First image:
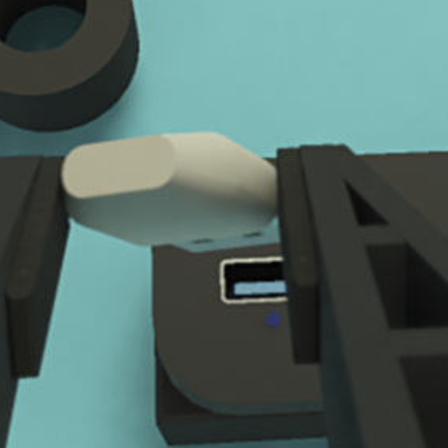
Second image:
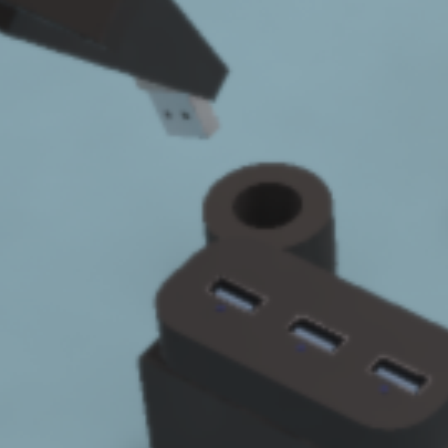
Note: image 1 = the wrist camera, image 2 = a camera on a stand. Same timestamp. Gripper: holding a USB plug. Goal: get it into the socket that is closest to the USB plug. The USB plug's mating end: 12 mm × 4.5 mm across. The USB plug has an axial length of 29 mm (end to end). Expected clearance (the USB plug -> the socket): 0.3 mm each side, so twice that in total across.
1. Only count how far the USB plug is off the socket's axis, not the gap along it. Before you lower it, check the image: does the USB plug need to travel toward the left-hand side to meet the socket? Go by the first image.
No
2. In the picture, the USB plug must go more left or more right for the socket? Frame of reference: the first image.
More right
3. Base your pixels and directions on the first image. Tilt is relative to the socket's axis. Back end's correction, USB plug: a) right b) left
a
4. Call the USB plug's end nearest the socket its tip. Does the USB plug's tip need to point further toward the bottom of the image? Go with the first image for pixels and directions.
Yes
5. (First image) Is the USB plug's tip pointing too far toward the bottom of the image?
No
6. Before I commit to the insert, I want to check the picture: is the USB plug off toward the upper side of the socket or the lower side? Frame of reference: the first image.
It's off toward the lower side in the picture.
